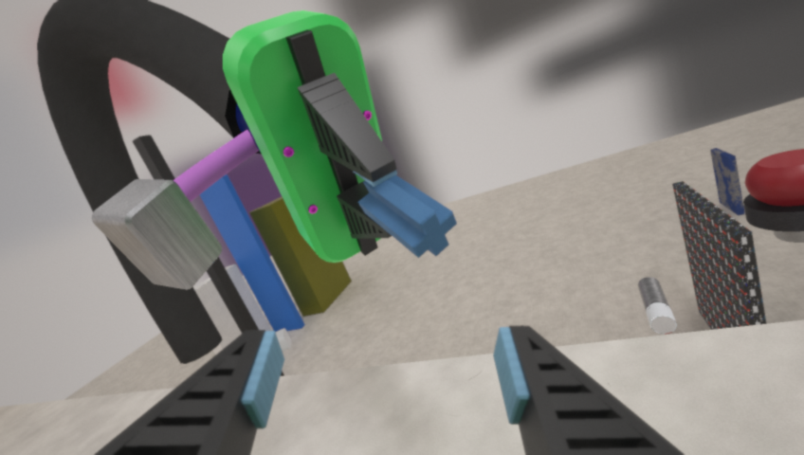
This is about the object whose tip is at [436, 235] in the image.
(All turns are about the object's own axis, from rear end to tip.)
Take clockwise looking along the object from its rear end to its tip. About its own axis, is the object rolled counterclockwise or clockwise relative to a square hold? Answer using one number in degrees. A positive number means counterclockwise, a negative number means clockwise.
-13

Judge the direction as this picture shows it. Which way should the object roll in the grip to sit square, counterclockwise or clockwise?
Clockwise

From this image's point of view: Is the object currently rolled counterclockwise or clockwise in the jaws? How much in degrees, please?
Counterclockwise, 13 degrees
